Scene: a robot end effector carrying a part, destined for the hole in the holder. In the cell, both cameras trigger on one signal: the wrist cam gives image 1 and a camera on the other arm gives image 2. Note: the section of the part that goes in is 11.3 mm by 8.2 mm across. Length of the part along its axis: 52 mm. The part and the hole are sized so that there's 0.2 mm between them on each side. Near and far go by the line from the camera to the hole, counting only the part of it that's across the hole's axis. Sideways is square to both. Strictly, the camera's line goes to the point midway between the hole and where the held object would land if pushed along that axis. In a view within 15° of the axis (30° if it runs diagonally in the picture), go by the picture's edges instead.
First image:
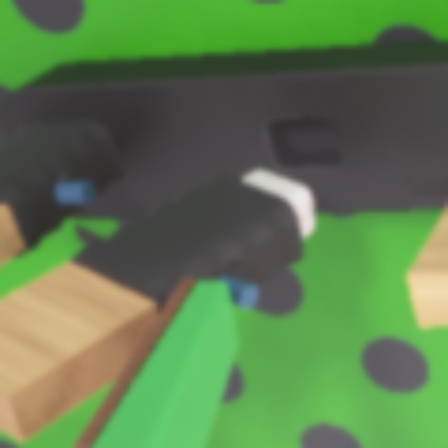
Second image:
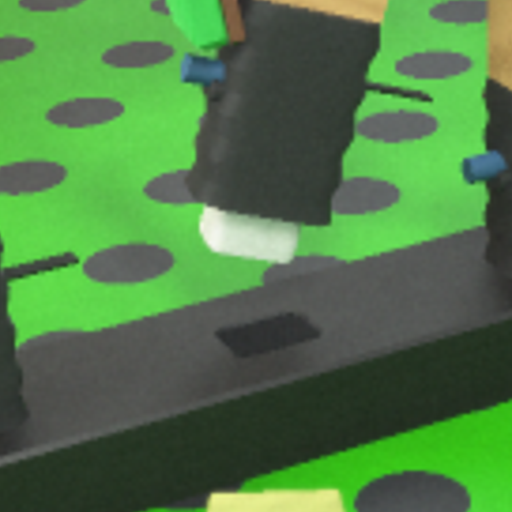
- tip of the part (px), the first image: [285, 200]
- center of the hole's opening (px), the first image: [302, 144]
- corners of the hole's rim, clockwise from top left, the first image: [262, 121], [329, 118], [342, 166], [276, 169]
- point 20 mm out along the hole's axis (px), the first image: [246, 203]
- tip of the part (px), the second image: [245, 246]
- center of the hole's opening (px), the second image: [268, 332]
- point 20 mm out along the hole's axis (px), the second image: [257, 186]
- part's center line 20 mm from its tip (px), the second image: [285, 94]
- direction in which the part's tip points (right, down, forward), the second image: [-0.24, 0.86, 0.44]
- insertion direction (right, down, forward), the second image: [0.08, 0.83, 0.56]
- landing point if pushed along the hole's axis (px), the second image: [250, 317]
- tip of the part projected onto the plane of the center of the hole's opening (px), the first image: [311, 171]
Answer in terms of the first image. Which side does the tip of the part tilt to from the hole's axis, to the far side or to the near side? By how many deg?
15 degrees to the near side
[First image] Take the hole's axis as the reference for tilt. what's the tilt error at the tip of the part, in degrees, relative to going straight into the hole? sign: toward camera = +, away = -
+15°
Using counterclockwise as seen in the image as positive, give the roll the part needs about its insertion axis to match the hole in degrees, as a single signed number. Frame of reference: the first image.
11
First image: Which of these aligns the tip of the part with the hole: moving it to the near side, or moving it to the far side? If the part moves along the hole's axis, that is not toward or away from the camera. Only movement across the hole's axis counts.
near side
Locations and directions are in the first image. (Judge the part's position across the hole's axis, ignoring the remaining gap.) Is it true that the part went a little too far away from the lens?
Yes
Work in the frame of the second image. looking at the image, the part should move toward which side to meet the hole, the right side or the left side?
the right side
